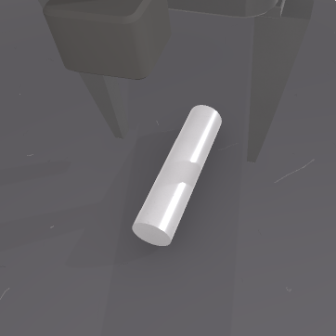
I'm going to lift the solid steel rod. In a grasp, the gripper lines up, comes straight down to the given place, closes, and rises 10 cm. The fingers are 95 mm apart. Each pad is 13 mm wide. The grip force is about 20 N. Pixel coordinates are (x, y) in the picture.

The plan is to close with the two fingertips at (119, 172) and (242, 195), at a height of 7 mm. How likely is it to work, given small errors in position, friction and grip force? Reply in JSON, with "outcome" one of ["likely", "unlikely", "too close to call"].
{"outcome": "likely"}
